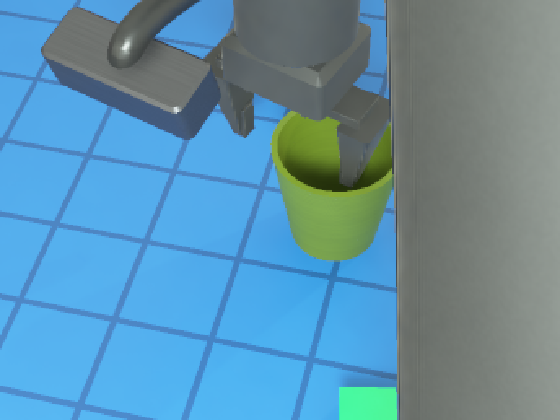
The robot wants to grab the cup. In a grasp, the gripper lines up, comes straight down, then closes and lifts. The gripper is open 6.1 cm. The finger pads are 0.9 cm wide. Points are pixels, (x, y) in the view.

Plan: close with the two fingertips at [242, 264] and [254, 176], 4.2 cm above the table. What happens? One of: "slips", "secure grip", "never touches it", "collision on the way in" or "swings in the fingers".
collision on the way in
